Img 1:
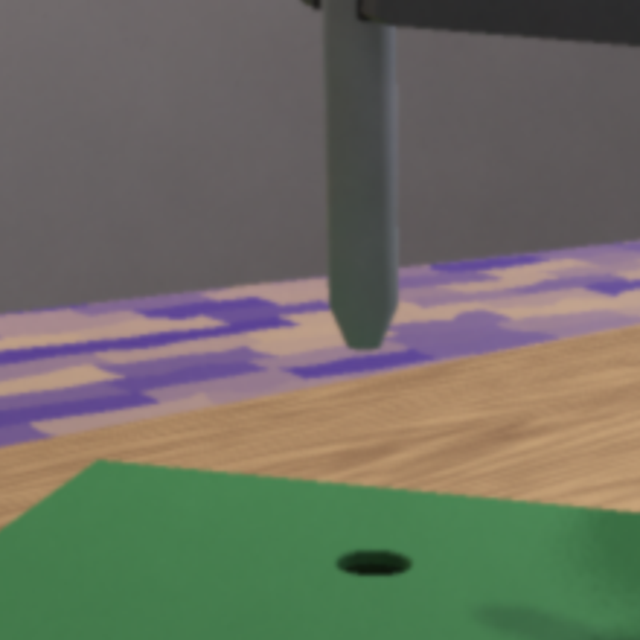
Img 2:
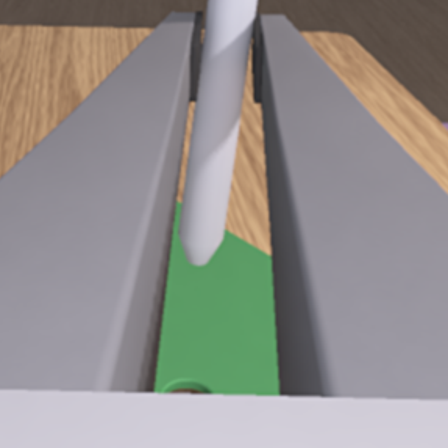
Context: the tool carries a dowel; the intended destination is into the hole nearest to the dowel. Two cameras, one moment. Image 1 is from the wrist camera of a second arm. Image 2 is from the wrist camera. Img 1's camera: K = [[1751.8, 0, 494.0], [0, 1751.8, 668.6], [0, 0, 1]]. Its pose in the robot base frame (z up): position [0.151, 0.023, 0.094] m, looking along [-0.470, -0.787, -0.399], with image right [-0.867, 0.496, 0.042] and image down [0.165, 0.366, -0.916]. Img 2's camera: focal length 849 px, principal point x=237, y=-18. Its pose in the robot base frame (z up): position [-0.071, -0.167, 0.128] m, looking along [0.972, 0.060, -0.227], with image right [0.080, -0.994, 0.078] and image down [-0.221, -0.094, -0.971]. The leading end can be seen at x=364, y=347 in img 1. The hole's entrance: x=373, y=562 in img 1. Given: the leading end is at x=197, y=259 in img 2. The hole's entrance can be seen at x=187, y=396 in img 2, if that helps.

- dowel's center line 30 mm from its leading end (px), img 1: x=359, y=70
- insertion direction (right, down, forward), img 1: [-0.04, 0.92, 0.40]
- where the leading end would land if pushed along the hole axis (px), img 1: x=361, y=565
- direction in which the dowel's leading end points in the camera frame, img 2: [-0.13, 0.97, 0.22]
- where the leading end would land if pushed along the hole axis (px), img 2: x=187, y=390
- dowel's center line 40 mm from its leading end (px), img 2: x=226, y=41
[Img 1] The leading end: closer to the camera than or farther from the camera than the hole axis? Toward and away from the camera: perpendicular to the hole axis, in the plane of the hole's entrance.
closer
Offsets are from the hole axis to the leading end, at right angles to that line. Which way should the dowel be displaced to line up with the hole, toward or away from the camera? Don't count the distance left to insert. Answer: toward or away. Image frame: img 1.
away
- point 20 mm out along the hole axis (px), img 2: x=194, y=298
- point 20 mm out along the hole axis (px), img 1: x=376, y=401
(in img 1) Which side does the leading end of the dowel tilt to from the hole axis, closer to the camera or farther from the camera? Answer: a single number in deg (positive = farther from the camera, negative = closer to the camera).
-2.7
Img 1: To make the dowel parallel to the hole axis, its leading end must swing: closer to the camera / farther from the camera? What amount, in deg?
farther, 2.7 degrees
